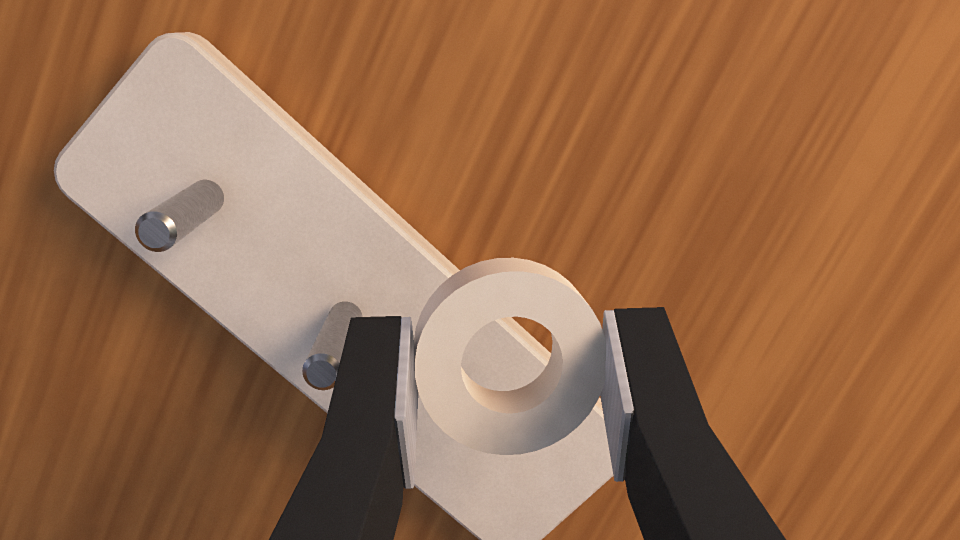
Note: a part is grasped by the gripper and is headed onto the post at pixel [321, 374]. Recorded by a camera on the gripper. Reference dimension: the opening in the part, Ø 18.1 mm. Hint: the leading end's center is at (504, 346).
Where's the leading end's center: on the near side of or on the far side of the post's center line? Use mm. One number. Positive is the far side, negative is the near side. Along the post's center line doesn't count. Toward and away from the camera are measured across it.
-14

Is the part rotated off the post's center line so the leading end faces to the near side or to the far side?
Far side

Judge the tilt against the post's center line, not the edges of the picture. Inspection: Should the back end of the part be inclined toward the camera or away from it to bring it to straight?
The back end should be inclined 4° away from the camera.

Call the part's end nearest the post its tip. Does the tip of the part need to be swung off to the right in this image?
Yes.

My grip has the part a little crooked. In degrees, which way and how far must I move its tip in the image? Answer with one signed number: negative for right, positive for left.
-5°
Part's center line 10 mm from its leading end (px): (511, 364)
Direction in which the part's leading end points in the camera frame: [-0.10, -0.24, 0.97]
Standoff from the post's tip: 4 mm
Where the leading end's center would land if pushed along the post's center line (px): (504, 337)
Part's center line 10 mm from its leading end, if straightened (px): (506, 367)
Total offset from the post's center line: 36 mm
